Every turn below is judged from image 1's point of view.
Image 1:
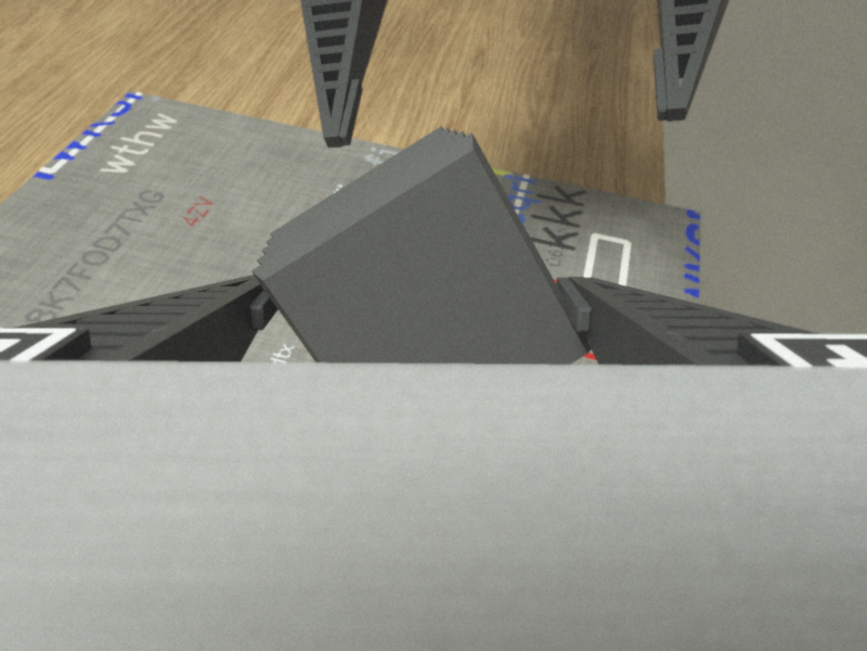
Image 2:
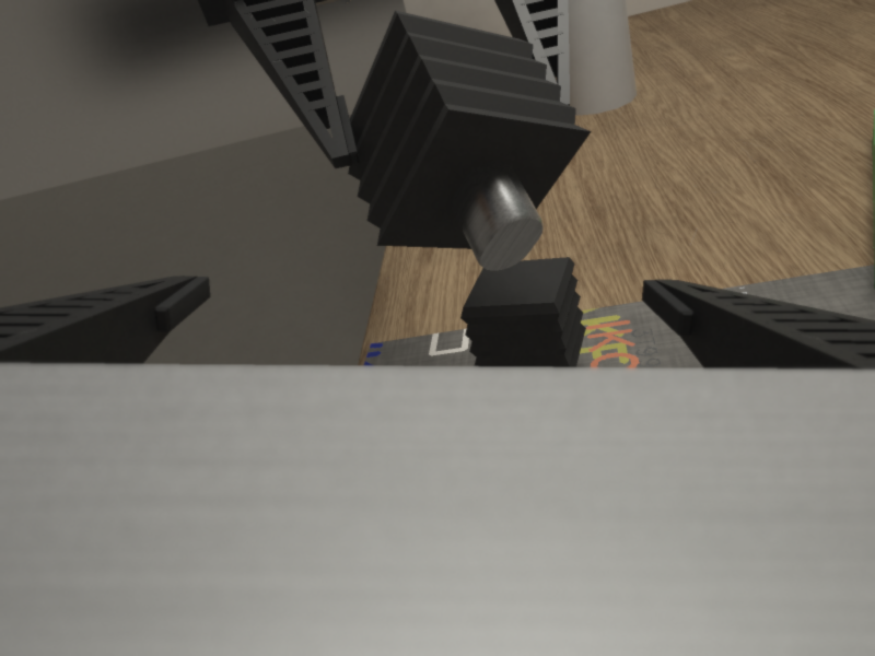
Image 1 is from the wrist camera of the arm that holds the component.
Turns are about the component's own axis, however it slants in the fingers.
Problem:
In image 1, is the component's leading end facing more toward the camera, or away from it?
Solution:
away
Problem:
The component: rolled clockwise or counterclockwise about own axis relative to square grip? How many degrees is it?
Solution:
31.3° counterclockwise
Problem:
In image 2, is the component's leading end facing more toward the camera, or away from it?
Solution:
toward
